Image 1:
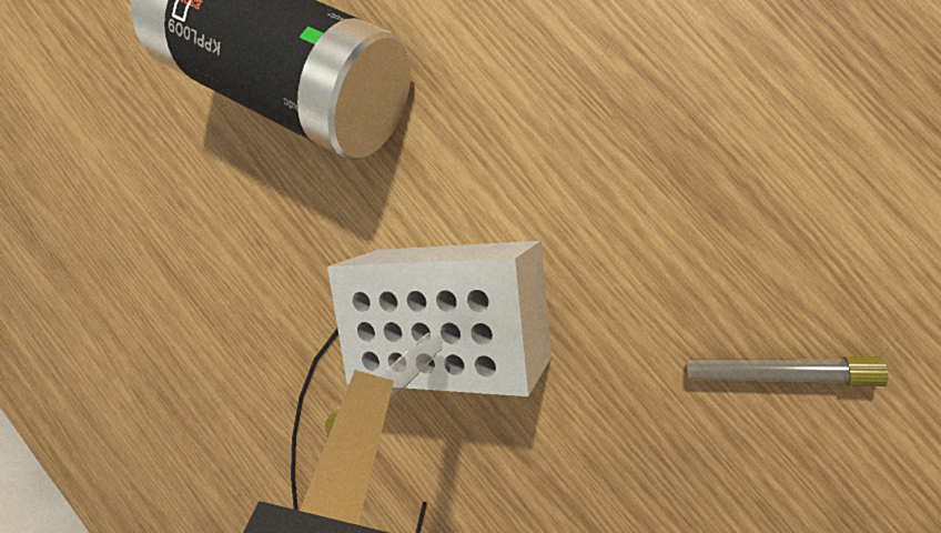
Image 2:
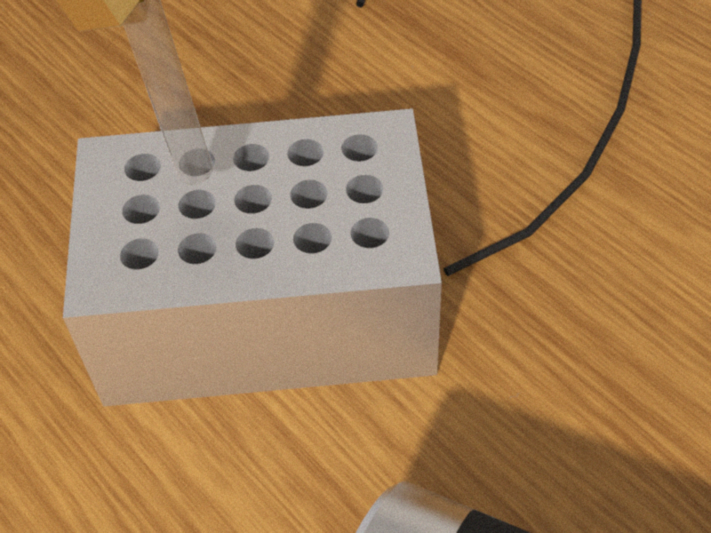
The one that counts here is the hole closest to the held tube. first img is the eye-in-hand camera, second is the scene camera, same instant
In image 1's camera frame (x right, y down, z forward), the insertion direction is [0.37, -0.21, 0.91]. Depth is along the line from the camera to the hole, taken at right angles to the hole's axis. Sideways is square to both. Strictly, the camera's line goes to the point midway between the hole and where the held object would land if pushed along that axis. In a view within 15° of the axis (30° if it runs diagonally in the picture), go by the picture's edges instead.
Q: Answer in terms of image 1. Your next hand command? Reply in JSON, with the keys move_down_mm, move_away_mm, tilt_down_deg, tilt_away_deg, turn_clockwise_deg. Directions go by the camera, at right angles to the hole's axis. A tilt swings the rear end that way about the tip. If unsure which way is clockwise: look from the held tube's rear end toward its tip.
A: {"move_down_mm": 1.7, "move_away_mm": -0.9, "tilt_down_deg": -3, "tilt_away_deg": 3, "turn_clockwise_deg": 0}
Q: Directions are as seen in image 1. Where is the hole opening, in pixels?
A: (450, 333)
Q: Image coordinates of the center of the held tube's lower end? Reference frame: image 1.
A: (433, 342)
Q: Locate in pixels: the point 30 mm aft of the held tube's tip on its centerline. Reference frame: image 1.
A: (403, 370)
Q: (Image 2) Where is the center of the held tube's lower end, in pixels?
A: (195, 172)
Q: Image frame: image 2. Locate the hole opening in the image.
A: (197, 204)
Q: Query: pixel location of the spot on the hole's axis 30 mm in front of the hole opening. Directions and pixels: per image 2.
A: (178, 127)
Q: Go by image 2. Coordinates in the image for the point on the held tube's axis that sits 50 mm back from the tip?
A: (146, 25)
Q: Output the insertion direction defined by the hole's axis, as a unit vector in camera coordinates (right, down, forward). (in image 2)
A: [0.04, 0.59, 0.81]
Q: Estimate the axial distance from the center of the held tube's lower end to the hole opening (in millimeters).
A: 14 mm
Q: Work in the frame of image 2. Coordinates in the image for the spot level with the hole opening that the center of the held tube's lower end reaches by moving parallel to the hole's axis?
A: (203, 206)
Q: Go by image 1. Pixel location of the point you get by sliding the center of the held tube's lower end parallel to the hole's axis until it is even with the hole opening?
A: (446, 331)
